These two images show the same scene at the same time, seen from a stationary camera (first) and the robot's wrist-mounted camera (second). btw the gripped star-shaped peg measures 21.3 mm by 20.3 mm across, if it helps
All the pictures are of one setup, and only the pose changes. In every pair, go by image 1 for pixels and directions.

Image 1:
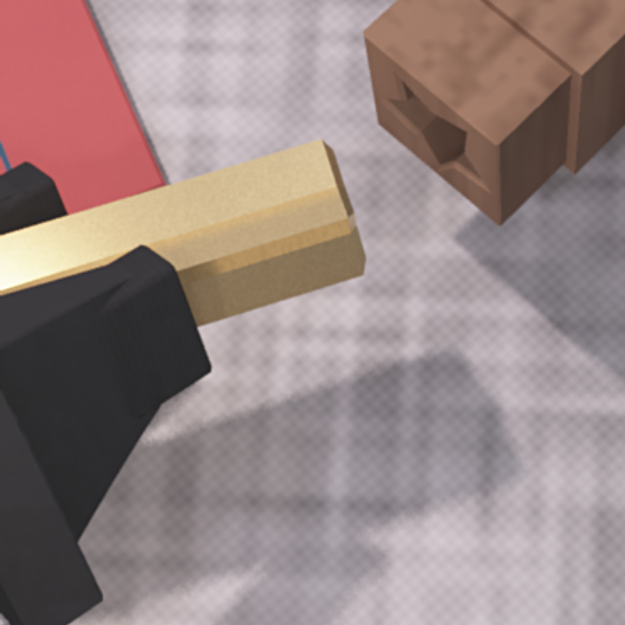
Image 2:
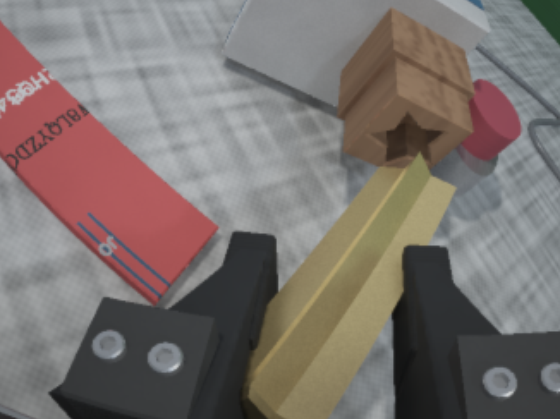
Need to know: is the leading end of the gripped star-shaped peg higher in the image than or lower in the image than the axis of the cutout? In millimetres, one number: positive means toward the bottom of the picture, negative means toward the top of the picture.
-1
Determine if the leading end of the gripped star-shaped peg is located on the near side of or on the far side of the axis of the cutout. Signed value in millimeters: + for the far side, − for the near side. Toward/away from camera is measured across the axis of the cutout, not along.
-3
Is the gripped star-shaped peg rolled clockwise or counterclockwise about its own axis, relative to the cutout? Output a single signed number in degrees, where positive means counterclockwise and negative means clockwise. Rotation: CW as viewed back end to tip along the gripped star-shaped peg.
-1
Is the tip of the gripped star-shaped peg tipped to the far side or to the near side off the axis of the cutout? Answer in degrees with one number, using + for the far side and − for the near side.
-11
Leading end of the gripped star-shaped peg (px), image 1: (348, 201)
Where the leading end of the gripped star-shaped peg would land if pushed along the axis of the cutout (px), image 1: (431, 122)

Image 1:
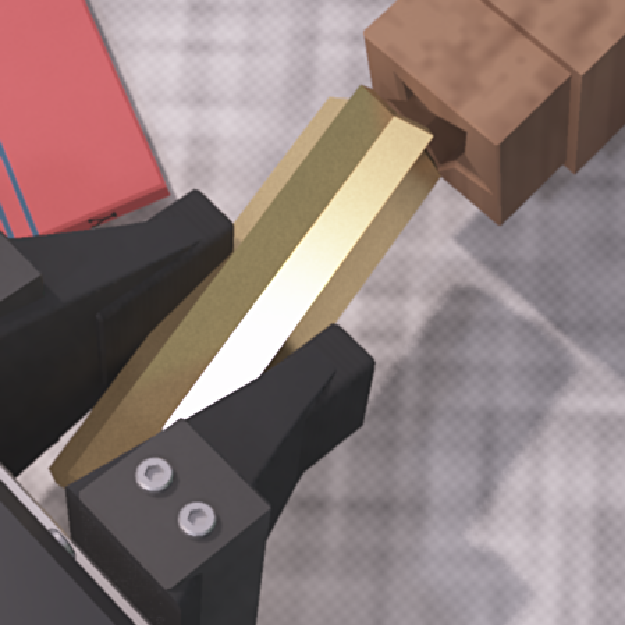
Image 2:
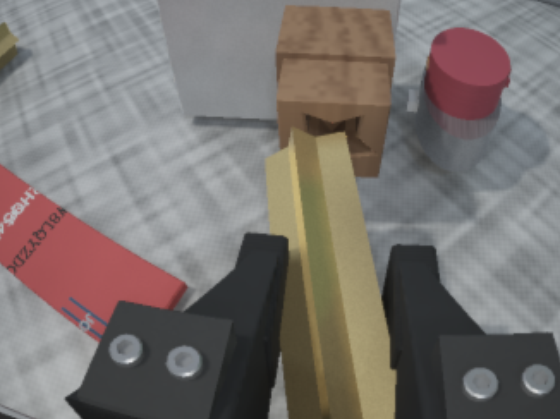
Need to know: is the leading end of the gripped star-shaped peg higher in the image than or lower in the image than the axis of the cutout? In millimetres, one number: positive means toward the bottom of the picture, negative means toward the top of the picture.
-5
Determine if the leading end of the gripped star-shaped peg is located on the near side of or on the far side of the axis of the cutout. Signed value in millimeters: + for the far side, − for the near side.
2
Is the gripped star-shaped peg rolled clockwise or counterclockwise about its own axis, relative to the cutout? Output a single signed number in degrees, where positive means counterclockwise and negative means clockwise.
-15
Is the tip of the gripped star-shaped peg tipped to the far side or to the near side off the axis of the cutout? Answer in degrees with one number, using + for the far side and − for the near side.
3
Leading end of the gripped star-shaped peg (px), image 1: (392, 123)
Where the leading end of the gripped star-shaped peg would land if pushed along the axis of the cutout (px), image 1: (406, 111)

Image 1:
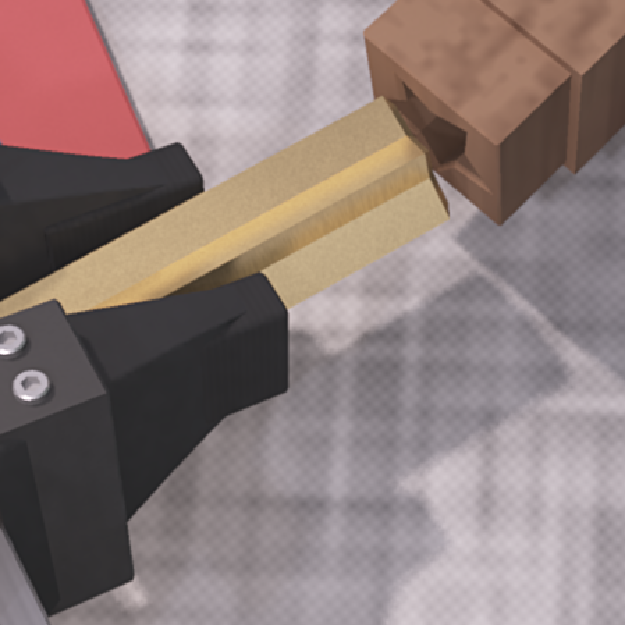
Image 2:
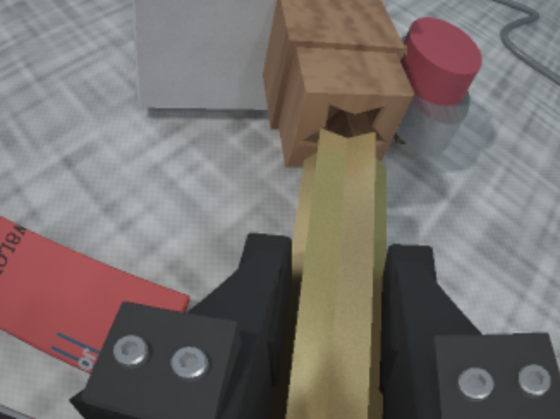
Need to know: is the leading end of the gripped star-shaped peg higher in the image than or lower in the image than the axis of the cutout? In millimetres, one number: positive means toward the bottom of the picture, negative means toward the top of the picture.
1
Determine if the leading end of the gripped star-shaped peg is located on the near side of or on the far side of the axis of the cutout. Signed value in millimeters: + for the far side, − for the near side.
3
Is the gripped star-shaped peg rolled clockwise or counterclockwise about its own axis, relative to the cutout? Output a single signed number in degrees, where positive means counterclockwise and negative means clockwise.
11
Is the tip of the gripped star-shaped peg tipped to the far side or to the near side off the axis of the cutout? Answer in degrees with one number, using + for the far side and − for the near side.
-6
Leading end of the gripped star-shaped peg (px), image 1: (419, 156)
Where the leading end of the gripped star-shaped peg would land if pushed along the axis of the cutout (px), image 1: (433, 142)

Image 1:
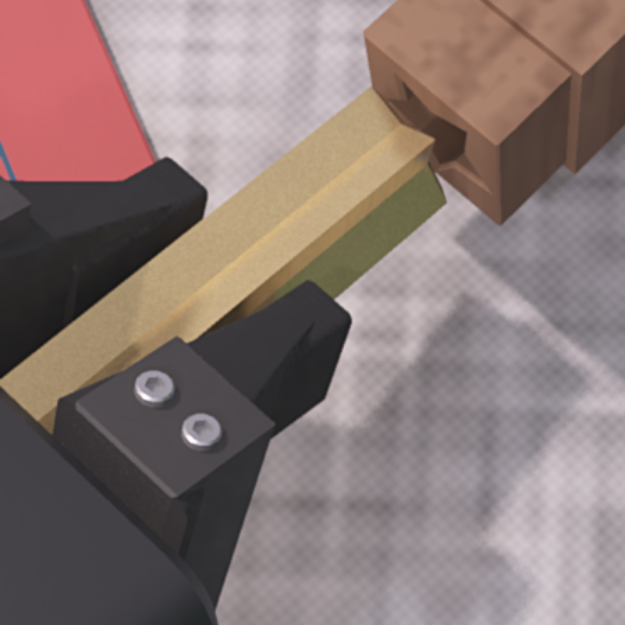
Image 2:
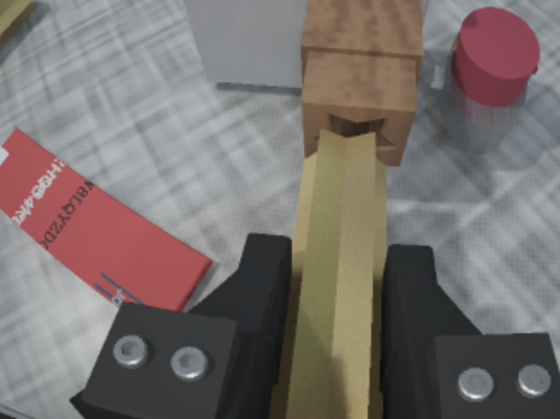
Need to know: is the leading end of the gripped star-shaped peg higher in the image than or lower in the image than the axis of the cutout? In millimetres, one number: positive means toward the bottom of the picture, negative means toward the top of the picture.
-2
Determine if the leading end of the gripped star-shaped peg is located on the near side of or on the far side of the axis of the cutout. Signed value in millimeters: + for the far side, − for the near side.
1
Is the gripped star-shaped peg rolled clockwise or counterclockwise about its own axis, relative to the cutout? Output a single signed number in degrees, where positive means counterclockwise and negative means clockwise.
0
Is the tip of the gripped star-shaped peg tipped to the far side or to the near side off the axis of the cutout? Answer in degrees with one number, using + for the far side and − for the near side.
11
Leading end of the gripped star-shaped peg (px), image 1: (403, 143)
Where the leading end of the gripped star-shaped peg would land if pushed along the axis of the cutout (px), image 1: (423, 125)

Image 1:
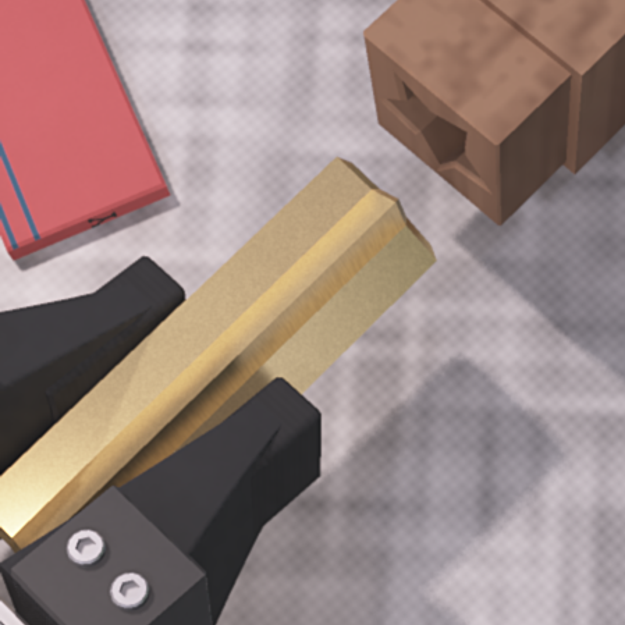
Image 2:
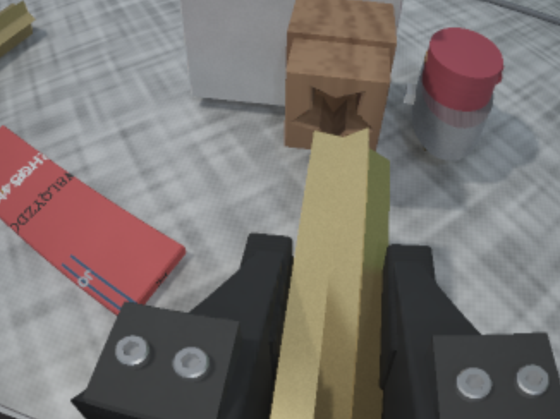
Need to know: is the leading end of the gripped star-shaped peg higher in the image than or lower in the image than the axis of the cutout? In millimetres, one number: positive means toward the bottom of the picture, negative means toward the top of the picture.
3
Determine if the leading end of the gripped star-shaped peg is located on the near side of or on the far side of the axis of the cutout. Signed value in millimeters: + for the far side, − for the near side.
-3
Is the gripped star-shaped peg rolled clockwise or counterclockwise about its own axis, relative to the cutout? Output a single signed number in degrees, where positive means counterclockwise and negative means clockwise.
14
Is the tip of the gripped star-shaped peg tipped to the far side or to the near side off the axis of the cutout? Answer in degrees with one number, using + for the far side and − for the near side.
-3
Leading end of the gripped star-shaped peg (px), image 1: (389, 206)
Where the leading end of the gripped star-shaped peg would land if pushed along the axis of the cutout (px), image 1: (452, 145)
